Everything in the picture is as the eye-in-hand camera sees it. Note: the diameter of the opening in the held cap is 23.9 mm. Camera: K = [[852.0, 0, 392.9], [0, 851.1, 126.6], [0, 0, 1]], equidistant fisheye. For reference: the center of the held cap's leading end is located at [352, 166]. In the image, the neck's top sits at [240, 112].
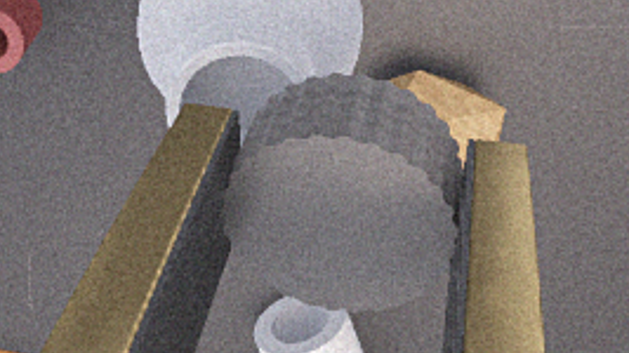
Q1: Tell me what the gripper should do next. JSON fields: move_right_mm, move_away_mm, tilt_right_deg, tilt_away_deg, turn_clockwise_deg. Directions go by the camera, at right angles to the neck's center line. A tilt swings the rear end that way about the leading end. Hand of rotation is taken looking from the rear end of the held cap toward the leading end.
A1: {"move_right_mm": -15.4, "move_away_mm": -1.5, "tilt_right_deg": 12, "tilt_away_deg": -9, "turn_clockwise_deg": 0}
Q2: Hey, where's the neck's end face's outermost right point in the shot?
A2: [312, 111]
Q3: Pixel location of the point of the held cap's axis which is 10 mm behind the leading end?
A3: [340, 216]
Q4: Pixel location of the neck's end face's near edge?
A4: [237, 45]
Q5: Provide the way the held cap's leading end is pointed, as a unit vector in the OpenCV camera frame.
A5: [0.11, -0.59, 0.80]
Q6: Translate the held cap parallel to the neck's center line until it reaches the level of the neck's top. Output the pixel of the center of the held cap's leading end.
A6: [345, 119]
